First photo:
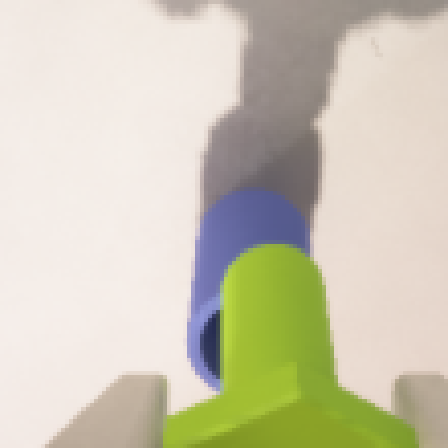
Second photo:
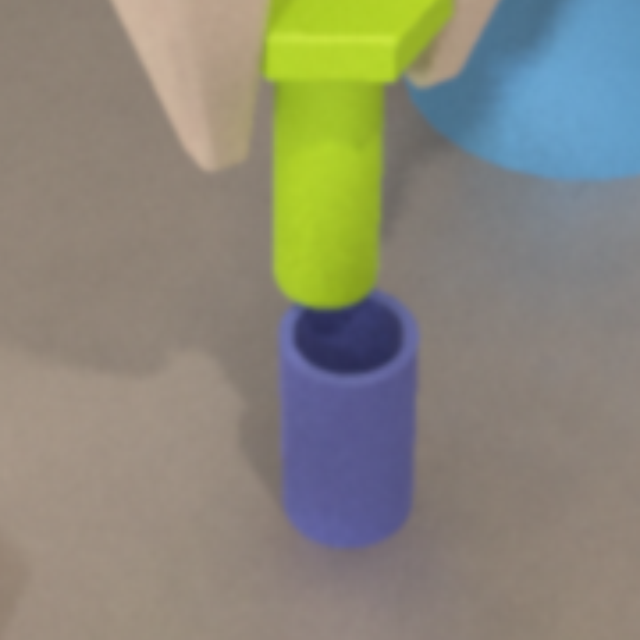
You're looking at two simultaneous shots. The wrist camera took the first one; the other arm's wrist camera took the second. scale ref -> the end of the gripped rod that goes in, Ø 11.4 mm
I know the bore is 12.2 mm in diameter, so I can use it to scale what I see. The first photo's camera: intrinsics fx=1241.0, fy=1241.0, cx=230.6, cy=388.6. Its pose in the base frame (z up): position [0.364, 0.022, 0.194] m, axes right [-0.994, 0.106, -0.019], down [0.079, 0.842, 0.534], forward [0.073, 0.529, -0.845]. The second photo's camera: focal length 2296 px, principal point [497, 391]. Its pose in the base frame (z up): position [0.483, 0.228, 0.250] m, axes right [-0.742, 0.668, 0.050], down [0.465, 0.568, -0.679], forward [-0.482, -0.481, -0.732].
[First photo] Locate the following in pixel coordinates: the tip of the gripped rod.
[273, 290]
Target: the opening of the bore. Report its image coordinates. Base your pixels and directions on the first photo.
[252, 345]
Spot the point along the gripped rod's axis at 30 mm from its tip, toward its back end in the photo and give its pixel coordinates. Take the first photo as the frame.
[283, 445]
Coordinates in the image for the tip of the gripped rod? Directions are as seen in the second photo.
[326, 272]
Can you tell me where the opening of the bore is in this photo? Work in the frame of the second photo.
[348, 334]
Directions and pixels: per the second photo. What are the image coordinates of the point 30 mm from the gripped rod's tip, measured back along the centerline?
[329, 56]
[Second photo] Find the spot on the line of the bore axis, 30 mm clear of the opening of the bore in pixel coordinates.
[349, 123]
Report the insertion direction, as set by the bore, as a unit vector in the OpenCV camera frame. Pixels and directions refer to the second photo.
[-0.05, 0.68, 0.73]
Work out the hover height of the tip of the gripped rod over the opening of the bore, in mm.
2 mm
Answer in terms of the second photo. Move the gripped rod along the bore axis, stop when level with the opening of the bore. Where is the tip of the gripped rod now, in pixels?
[326, 282]
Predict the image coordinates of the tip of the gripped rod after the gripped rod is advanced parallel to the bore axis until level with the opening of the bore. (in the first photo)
[273, 283]
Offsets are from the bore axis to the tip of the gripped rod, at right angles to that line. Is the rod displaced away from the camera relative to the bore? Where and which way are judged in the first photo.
No
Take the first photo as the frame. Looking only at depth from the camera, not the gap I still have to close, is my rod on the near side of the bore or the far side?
It's on the near side.
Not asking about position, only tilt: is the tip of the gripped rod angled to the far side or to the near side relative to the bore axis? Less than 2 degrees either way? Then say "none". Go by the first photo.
none
